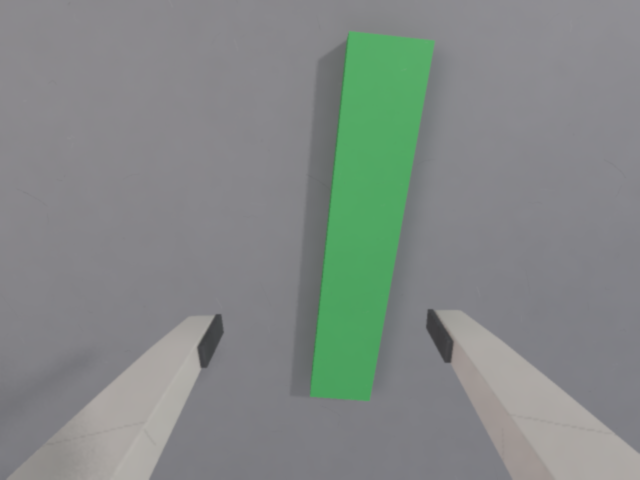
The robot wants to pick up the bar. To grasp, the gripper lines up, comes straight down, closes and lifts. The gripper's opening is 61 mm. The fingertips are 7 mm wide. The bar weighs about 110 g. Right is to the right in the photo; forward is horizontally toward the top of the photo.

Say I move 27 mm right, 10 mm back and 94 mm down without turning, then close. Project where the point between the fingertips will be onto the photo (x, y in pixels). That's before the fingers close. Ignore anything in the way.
[369, 246]

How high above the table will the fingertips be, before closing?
7 mm

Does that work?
Yes

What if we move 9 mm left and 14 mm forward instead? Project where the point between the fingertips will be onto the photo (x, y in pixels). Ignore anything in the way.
[292, 276]

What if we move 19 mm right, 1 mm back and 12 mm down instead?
[380, 302]
